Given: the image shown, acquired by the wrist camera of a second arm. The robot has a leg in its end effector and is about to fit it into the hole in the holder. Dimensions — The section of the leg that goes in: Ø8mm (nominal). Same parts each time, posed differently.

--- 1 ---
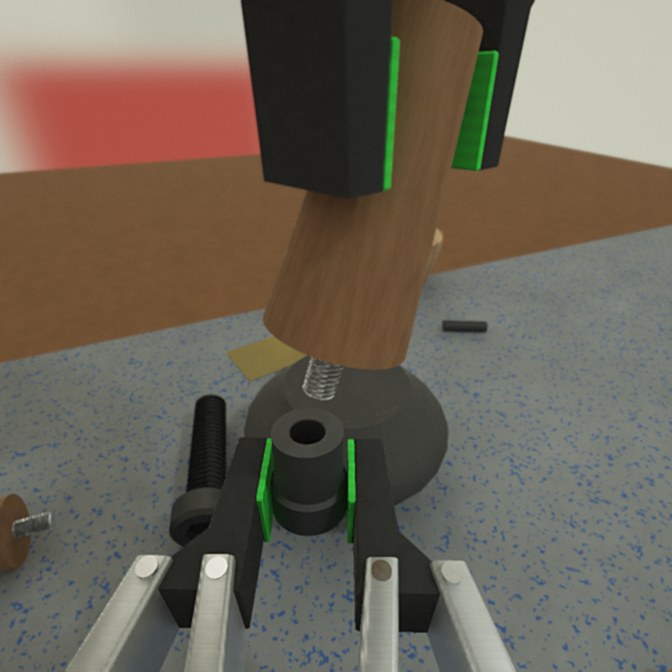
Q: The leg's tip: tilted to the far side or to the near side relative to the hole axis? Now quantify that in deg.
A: near side, 7°
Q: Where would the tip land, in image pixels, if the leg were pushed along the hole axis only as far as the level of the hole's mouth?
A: (319, 439)
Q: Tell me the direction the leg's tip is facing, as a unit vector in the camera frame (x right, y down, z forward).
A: [-0.26, 0.90, 0.36]

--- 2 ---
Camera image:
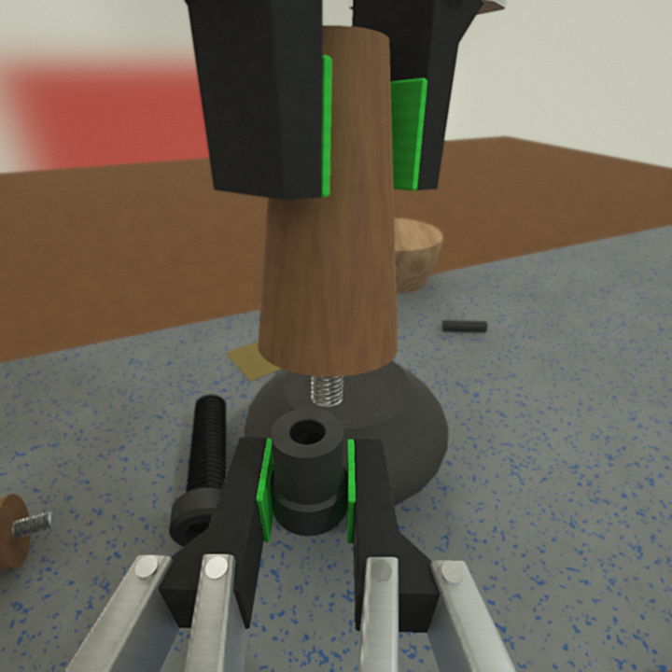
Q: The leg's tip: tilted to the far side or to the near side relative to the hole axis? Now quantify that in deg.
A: near side, 6°
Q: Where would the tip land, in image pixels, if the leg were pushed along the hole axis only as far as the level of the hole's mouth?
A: (327, 427)
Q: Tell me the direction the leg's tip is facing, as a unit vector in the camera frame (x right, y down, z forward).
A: [-0.02, 0.92, 0.40]

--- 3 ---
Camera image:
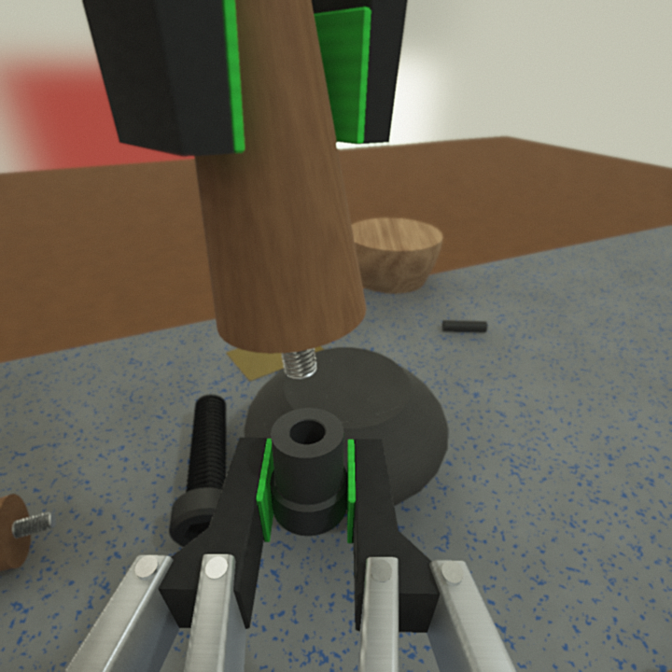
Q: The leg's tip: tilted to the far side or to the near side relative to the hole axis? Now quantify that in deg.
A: far side, 1°
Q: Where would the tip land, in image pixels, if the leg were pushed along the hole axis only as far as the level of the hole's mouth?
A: (303, 429)
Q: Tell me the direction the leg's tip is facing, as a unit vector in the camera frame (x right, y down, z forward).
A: [0.09, 0.86, 0.51]

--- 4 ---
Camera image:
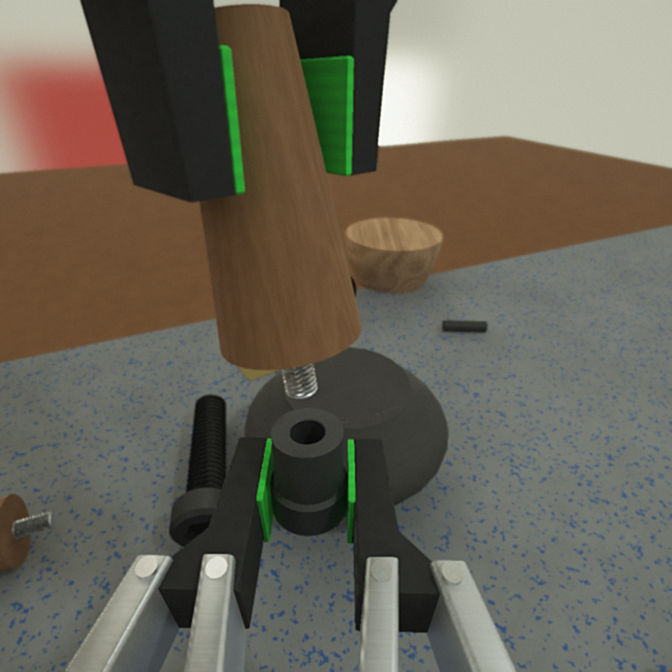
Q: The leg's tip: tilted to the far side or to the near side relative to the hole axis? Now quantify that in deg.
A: near side, 5°
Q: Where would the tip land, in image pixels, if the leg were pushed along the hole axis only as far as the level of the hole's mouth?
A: (303, 427)
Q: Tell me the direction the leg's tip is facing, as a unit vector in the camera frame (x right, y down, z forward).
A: [0.13, 0.90, 0.42]

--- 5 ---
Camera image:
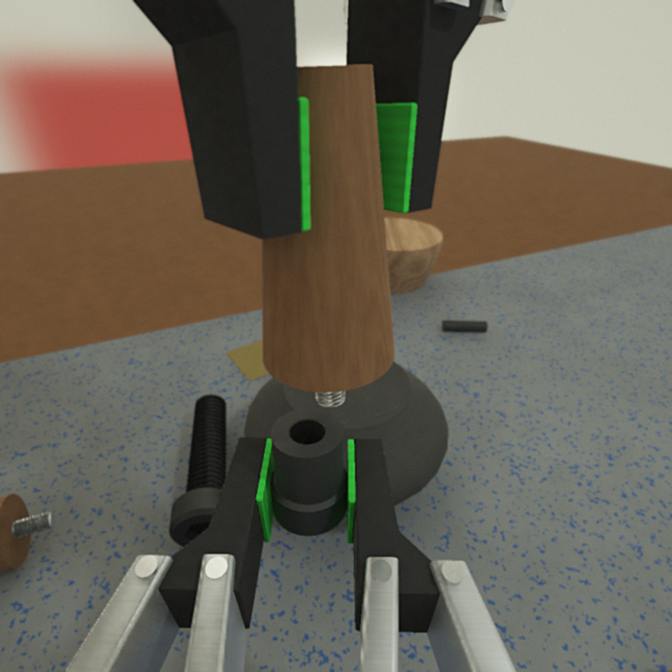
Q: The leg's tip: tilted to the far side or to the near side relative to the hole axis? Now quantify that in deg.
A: far side, 2°
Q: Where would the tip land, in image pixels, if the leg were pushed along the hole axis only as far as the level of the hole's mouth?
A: (330, 412)
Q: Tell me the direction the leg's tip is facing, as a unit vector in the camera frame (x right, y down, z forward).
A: [0.03, 0.85, 0.52]

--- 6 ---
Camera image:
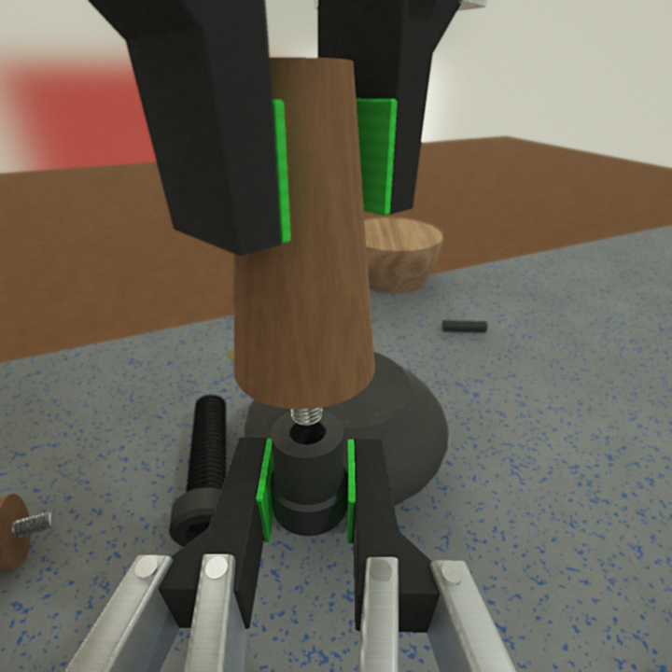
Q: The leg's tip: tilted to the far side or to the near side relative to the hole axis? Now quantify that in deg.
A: 0°
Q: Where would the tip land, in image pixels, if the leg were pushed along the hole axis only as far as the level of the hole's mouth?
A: (307, 431)
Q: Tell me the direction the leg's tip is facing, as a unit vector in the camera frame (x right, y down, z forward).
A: [0.00, 0.87, 0.50]

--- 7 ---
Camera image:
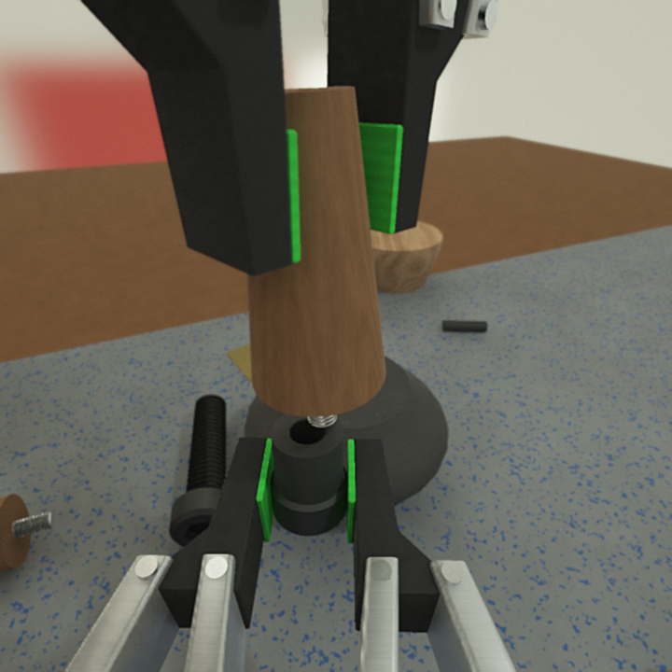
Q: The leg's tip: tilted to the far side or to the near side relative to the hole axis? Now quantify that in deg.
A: far side, 2°
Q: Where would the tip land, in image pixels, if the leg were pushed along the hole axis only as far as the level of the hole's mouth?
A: (322, 421)
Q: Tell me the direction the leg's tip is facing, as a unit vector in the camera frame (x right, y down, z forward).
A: [0.04, 0.85, 0.53]

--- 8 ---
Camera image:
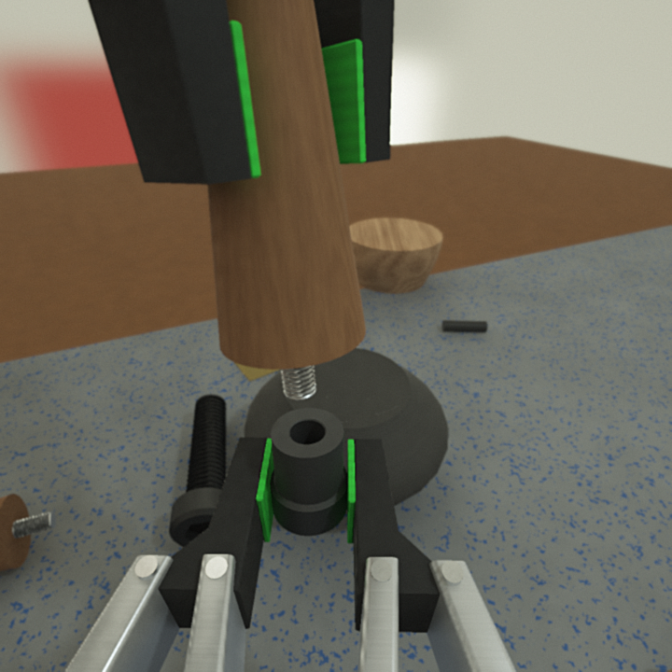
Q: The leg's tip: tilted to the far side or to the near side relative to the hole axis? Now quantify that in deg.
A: near side, 5°
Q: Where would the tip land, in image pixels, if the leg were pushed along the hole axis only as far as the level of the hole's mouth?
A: (302, 433)
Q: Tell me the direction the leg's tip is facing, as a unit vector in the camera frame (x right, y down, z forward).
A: [0.07, 0.90, 0.42]
